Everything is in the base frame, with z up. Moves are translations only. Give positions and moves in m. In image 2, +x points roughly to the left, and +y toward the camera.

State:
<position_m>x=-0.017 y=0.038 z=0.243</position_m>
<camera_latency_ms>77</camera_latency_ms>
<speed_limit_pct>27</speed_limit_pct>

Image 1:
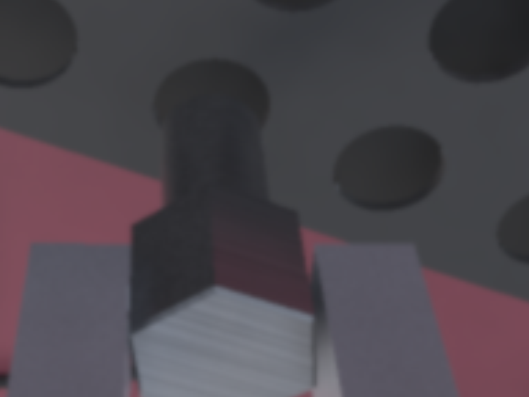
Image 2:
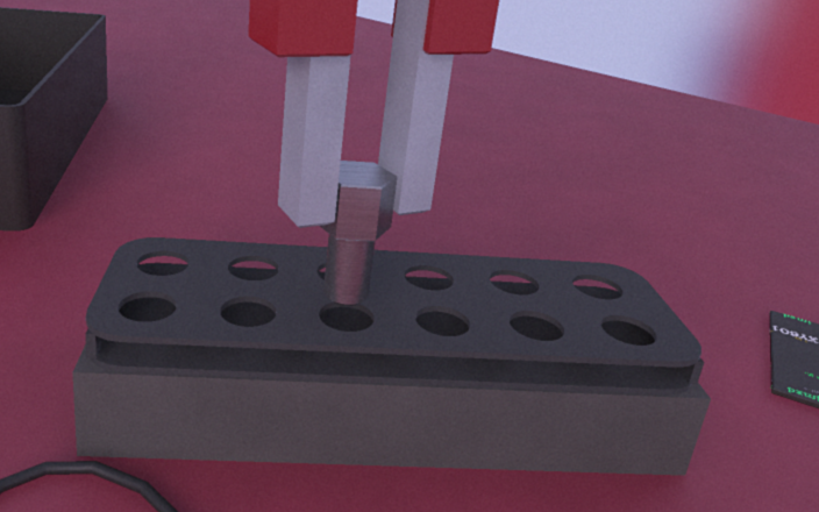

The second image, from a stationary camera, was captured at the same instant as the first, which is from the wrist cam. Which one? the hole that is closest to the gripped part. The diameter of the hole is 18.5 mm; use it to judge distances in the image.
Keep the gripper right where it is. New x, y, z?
x=-0.017 y=0.038 z=0.243

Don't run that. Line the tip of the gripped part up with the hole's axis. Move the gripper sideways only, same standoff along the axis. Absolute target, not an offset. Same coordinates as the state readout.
x=-0.018 y=0.039 z=0.243
